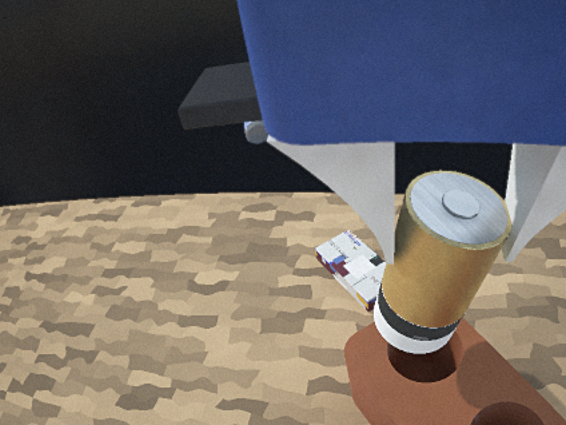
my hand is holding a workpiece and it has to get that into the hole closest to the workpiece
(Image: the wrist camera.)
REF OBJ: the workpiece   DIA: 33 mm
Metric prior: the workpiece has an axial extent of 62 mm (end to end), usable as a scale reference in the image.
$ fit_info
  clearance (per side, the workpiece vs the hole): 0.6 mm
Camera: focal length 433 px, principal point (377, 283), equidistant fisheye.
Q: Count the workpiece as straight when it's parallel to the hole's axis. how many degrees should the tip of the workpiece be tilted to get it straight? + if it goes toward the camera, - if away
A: +2°
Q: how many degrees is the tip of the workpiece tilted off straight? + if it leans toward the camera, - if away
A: -2°
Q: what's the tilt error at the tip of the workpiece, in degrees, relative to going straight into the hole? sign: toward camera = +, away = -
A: -2°
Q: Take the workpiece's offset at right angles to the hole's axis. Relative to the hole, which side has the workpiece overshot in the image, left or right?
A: Left
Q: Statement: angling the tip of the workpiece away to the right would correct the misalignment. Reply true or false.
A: true
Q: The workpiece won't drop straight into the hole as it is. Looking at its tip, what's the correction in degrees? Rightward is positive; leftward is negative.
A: +11°
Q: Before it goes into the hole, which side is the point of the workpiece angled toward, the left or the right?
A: It's angled toward the left.
